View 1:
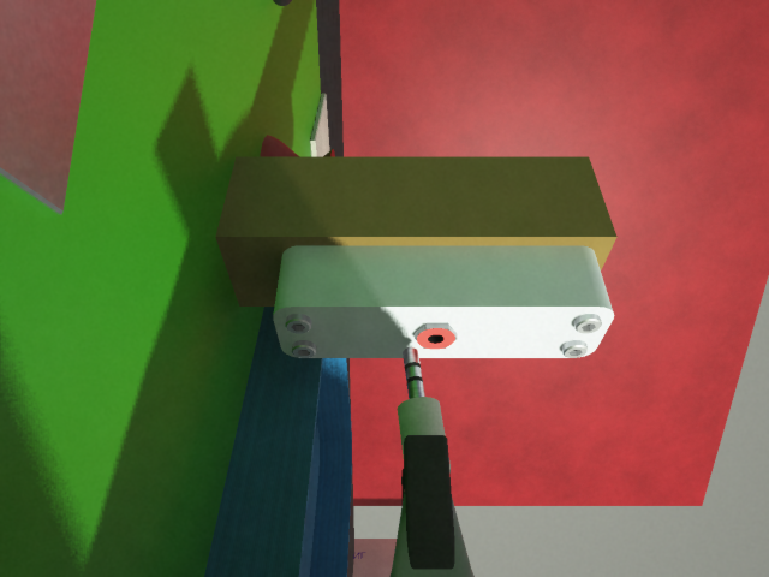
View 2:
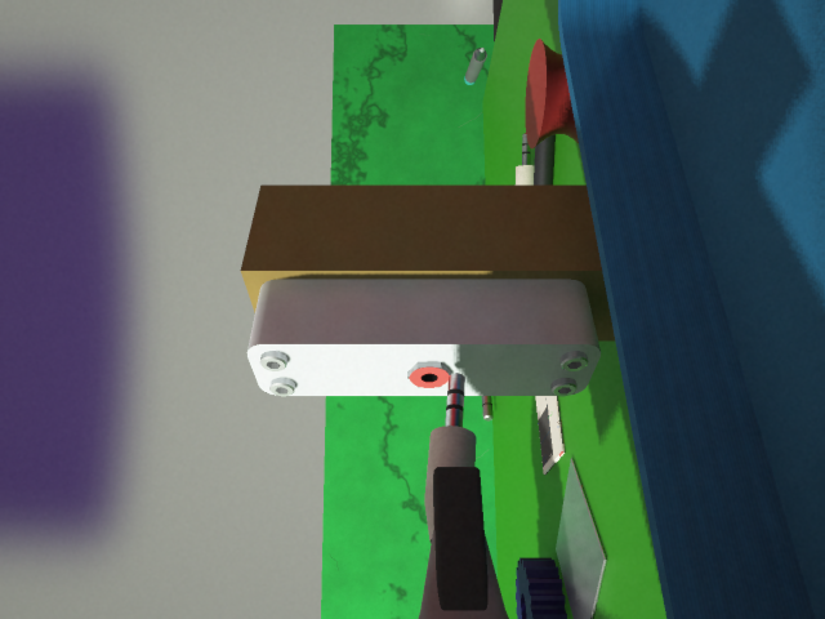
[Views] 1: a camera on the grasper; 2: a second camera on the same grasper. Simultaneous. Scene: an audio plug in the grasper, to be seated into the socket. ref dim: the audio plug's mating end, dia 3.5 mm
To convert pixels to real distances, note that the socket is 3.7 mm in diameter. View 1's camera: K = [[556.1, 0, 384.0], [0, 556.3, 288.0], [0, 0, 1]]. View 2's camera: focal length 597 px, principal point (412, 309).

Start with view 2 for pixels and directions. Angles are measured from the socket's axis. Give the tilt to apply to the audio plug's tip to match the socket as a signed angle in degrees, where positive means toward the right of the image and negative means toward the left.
-5.7°

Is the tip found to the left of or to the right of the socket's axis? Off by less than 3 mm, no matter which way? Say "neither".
right

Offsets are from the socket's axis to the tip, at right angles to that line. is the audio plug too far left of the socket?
no

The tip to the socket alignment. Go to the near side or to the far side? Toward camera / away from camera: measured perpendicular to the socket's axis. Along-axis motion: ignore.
far side
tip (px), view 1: (409, 349)
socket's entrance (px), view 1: (435, 338)
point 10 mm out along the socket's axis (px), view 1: (438, 378)
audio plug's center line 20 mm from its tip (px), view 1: (422, 433)
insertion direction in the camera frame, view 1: [0.00, -0.79, 0.62]
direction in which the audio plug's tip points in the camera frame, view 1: [-0.10, -0.79, 0.61]
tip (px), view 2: (457, 376)
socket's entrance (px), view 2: (429, 377)
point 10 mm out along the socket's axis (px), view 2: (430, 419)
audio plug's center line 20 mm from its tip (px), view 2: (451, 465)
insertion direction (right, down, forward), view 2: [0.00, -0.79, 0.62]
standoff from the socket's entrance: 1.2 mm
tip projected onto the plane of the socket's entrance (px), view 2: (456, 371)
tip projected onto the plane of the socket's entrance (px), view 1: (409, 345)

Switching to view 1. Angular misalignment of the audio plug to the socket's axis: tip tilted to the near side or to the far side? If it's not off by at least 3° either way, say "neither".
neither
